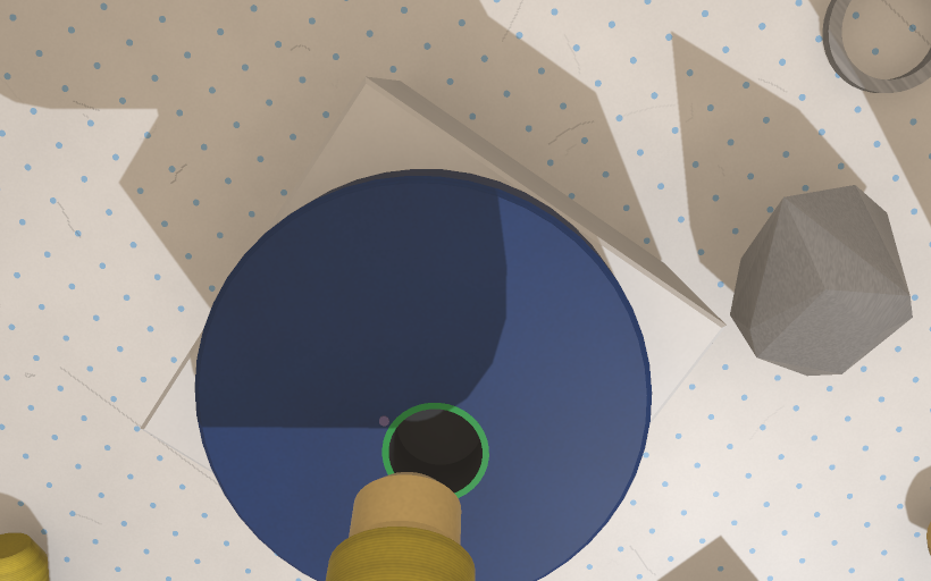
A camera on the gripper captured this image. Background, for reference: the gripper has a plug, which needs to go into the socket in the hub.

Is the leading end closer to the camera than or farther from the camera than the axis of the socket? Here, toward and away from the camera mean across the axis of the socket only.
Closer
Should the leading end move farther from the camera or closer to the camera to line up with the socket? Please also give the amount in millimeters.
2.3 mm farther
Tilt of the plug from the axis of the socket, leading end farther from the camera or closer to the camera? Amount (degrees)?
25° closer
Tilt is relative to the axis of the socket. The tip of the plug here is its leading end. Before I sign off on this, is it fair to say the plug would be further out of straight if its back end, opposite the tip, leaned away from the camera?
Yes
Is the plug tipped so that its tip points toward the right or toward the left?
Its tip points toward the left.
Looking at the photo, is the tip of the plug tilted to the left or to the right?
To the left.
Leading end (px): (408, 495)
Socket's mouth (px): (435, 453)
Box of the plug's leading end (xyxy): [372, 472, 445, 518]
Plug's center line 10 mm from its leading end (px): (404, 547)
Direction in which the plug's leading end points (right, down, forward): [0.00, -0.60, 0.80]
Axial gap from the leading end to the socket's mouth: 22.6 mm
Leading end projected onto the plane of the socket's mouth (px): (420, 439)
